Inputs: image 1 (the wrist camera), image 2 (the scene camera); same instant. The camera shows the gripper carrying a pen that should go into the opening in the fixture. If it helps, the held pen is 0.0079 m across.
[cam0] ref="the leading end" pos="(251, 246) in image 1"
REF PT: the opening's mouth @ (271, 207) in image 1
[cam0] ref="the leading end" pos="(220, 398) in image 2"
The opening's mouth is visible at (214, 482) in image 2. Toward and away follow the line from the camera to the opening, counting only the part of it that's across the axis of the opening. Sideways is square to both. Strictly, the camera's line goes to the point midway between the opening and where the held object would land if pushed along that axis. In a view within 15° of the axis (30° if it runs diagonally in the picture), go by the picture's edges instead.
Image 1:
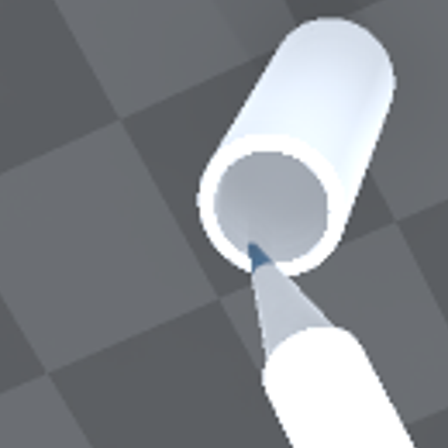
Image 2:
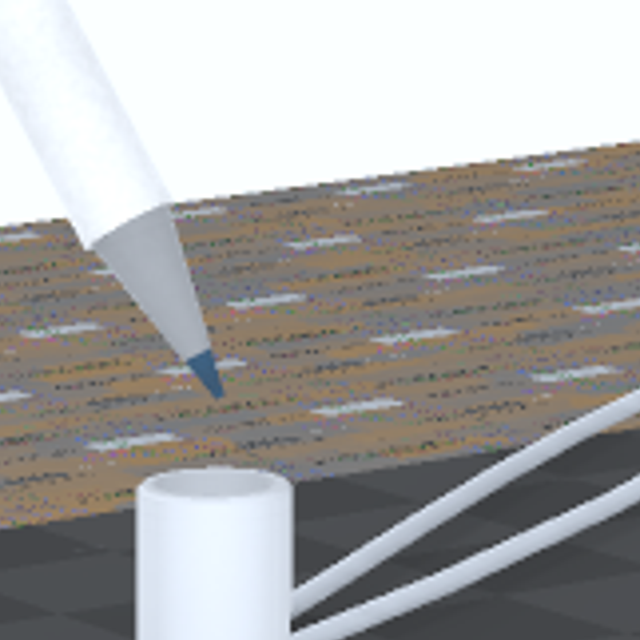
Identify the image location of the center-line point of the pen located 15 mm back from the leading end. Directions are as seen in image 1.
(311, 364)
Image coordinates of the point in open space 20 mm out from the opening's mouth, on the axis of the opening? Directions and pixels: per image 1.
(233, 287)
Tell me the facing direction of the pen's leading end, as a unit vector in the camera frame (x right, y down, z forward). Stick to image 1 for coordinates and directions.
[-0.40, -0.70, 0.59]
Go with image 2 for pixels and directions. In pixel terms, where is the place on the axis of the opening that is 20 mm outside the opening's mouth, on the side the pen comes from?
(215, 232)
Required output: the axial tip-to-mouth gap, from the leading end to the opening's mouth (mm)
7 mm
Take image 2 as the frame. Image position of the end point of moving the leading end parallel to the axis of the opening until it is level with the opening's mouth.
(220, 479)
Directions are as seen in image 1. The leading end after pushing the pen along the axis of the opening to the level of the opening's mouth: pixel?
(263, 221)
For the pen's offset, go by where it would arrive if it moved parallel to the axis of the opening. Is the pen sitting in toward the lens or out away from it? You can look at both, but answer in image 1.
out
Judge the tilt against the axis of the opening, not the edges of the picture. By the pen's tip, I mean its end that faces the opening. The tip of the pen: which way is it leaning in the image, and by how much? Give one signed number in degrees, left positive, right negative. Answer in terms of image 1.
31°
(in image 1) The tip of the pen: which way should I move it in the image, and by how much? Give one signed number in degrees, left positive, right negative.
-31°
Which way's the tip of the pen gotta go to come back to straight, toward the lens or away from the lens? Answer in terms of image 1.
Away
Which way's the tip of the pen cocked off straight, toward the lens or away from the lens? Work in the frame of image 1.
Toward
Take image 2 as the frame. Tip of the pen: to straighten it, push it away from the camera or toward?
Away
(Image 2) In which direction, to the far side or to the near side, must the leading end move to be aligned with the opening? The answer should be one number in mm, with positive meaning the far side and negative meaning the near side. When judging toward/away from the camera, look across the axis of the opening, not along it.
-1
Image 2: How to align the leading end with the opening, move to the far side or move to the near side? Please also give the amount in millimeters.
near side, 1 mm
